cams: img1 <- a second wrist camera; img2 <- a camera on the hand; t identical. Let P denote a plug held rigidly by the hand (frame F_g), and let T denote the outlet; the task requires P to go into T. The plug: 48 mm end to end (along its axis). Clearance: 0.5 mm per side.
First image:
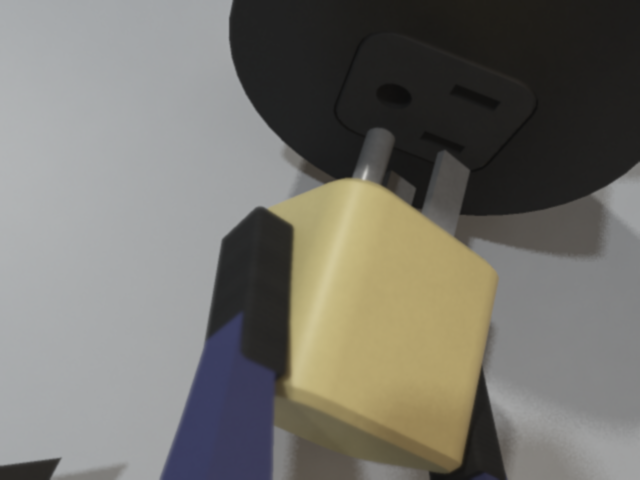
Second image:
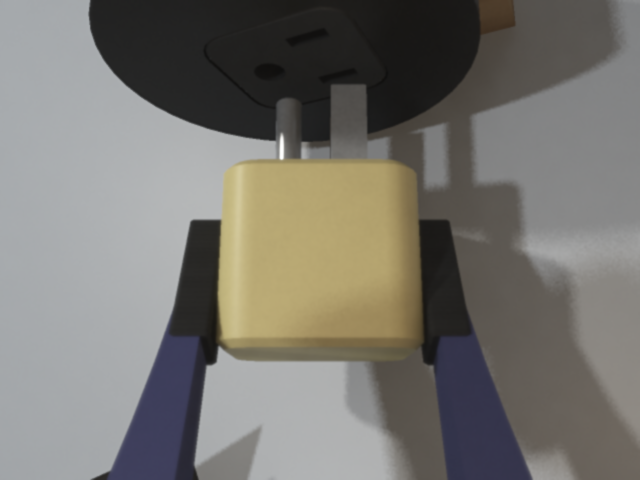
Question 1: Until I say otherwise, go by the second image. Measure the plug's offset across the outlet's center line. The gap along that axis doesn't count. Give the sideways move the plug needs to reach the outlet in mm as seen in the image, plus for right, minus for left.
-4.2 mm

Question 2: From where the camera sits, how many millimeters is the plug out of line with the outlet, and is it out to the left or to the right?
4.2 mm, to the right

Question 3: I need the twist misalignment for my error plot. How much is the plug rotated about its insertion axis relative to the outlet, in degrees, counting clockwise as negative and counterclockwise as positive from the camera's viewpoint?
-26°

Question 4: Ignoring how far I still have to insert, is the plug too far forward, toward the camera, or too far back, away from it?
It's too far back.

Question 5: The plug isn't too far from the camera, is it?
Yes, it is.

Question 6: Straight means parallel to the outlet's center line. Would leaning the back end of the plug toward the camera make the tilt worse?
No
